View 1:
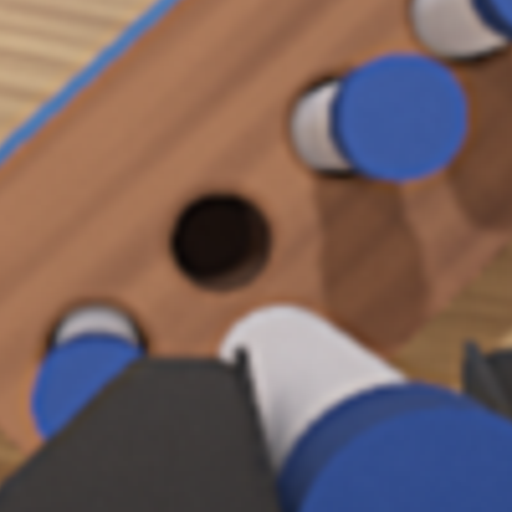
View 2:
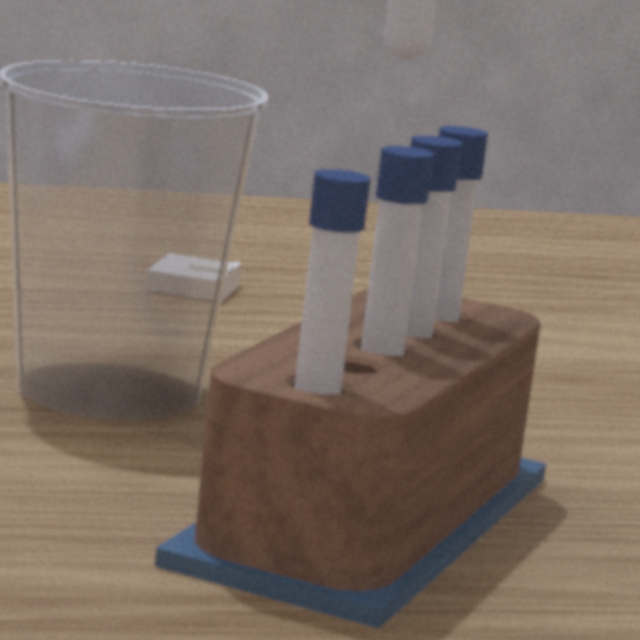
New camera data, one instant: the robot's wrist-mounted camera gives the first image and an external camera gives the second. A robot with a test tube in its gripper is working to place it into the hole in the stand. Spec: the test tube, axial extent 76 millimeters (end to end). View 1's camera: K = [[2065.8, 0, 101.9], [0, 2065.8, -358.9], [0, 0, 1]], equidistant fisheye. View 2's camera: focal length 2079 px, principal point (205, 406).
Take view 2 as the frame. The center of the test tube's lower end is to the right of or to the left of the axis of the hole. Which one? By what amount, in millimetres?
3.2 mm right
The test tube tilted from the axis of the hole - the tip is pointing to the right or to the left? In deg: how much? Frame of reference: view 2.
0°
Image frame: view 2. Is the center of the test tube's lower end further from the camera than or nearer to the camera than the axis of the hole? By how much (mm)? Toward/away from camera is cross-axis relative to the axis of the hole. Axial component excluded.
5.9 mm nearer
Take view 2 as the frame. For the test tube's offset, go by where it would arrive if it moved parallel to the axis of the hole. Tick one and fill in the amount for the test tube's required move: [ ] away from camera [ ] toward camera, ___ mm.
Away from camera, 5.9 mm
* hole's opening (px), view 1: (222, 242)
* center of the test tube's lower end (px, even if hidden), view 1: (276, 364)
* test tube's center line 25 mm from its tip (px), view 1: (309, 402)
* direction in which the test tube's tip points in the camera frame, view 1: [0.00, 0.25, 0.97]
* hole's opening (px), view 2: (351, 364)
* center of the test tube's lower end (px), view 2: (405, 57)
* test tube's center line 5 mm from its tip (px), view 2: (408, 31)
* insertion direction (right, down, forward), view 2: [-0.09, 0.95, 0.30]
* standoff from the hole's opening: 64.2 mm
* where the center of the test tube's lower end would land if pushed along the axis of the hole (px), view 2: (366, 374)
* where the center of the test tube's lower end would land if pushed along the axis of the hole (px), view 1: (224, 306)
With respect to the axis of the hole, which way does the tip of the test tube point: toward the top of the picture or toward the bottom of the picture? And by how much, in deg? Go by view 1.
0°
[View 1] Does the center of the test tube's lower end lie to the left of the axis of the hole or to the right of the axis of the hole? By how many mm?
0.2 mm right
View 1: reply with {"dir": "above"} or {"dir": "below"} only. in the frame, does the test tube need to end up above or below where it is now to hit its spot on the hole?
{"dir": "above"}
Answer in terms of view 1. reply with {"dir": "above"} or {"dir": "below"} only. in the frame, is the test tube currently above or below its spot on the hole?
{"dir": "below"}
